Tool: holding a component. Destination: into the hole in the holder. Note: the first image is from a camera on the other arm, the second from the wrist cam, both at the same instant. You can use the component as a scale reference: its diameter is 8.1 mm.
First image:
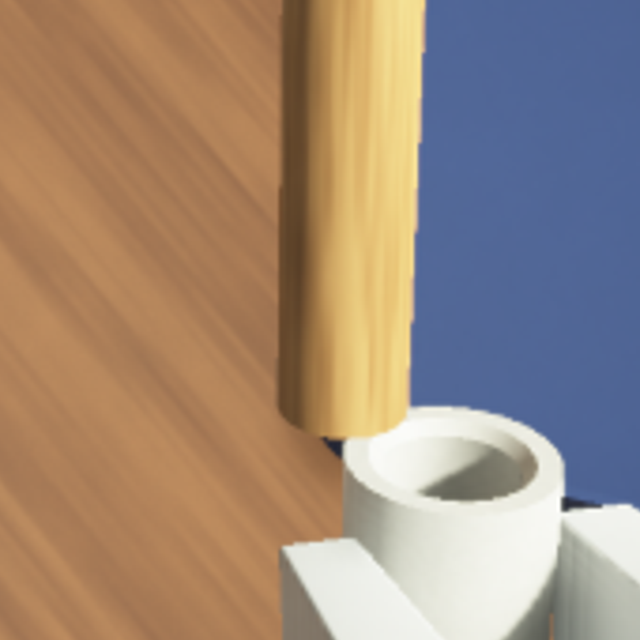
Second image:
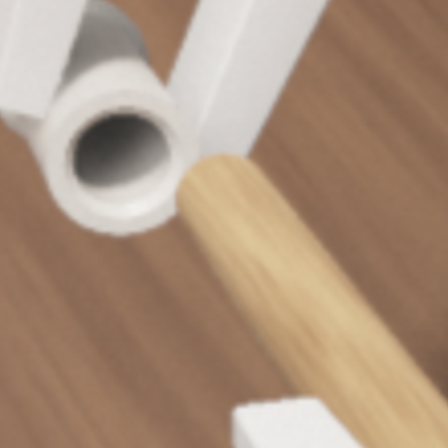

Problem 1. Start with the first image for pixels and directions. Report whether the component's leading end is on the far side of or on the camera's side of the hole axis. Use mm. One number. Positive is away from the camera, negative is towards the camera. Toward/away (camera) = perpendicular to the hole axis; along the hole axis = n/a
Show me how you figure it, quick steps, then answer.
The first image: tip at (341, 407), hole at (451, 458)
The second image: tip at (221, 197), hole at (123, 162)
Let g be the gap along the axis, d the offset away from the first image's camera, and s the offset to the right in the first image
s ≈ -7.0 mm
In the first image it looks 2.6 mm out along the axis: 0.86 g + 0.52 d + 0.02 s = 2.6
In the second image it looks 5.7 mm across the axis (right is positive): -0.93 d - 0.36 s = 5.7
Solving: g = 5.3 mm, d = -3.4 mm
So: -3.4

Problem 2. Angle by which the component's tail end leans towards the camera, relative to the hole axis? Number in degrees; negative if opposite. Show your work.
If it were straight, the component would be seen about 60° from end-on
It's seen about 60° from end-on
Its tail end leans 60 - 60 = 0°
So: 0
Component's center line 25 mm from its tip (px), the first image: (351, 46)
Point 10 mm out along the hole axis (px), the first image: (458, 325)
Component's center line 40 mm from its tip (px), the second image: (359, 389)
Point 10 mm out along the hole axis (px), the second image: (145, 199)
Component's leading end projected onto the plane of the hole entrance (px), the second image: (208, 178)
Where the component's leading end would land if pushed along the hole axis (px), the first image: (339, 476)

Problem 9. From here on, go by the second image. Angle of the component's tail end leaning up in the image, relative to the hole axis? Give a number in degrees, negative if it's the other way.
0
